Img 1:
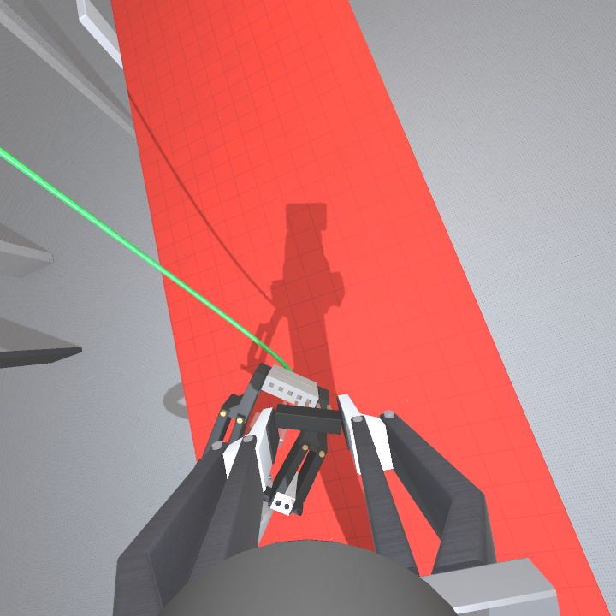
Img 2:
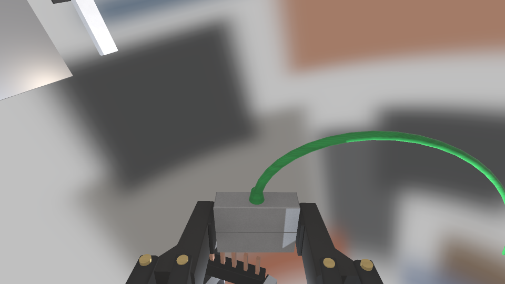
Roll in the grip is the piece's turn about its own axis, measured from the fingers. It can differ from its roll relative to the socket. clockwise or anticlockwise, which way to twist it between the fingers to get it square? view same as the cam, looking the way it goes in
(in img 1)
anticlockwise
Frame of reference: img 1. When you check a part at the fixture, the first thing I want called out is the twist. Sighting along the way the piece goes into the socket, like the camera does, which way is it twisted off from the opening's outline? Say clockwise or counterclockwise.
counterclockwise
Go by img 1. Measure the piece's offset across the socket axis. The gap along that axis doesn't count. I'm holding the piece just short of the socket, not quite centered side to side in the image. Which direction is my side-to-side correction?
Leftward.
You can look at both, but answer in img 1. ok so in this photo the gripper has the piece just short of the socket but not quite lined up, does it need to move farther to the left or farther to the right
farther to the left
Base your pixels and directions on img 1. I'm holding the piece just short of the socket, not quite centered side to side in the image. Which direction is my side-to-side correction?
Leftward.
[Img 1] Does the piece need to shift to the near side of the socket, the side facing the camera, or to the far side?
near
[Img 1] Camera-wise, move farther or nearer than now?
Nearer
